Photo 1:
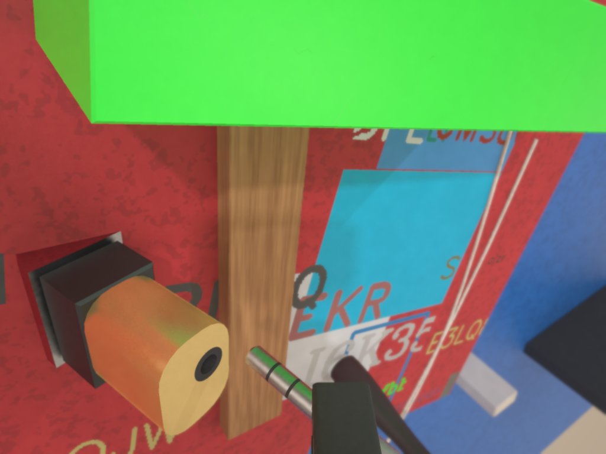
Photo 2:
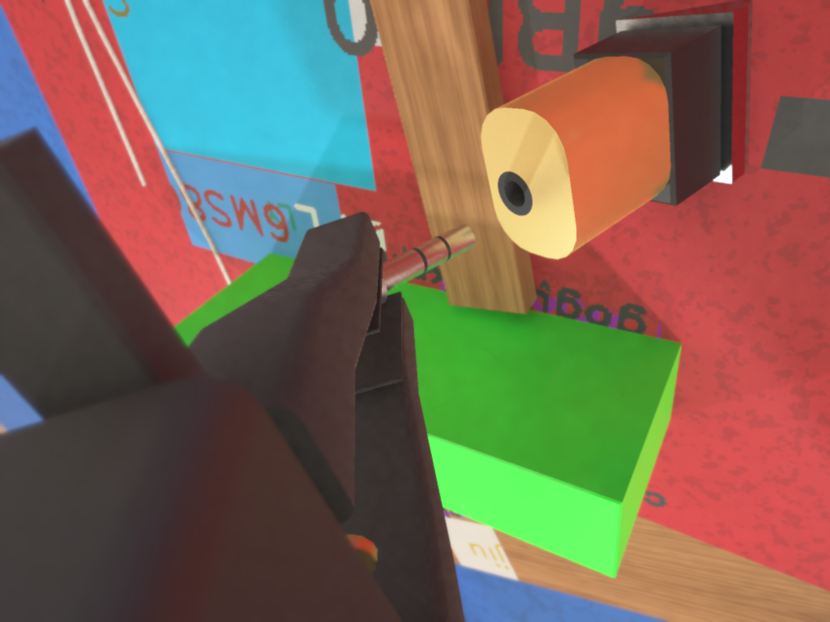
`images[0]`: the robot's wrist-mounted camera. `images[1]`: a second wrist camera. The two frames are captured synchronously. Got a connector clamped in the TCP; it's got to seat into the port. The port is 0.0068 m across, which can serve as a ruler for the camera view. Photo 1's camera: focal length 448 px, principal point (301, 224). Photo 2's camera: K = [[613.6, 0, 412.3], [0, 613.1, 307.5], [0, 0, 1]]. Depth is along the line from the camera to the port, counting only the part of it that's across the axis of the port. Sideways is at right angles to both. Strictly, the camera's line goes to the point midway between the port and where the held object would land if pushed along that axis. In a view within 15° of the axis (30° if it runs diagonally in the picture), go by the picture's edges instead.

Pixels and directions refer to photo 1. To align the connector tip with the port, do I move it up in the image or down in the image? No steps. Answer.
Down
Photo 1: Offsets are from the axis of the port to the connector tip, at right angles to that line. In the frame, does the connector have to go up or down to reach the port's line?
It has to go down in the frame.
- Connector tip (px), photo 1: (251, 352)
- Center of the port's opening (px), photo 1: (208, 364)
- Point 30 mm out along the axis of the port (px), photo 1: (286, 418)
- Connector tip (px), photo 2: (468, 234)
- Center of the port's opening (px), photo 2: (514, 193)
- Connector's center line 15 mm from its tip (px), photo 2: (423, 257)
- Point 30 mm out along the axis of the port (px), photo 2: (418, 250)
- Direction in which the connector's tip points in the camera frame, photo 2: [0.76, -0.42, 0.50]
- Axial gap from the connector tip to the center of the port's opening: 11 mm
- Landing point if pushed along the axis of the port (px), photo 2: (501, 215)
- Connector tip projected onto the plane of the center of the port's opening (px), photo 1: (223, 334)
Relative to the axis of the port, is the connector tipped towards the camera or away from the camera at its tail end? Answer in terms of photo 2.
Towards
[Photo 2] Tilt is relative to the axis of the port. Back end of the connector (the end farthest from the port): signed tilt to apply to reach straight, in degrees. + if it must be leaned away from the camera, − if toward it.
6°
